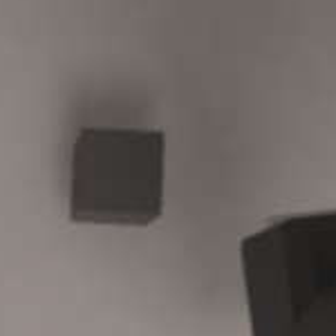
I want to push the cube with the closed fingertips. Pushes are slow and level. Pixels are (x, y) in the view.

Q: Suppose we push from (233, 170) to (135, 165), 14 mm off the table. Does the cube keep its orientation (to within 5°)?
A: No.
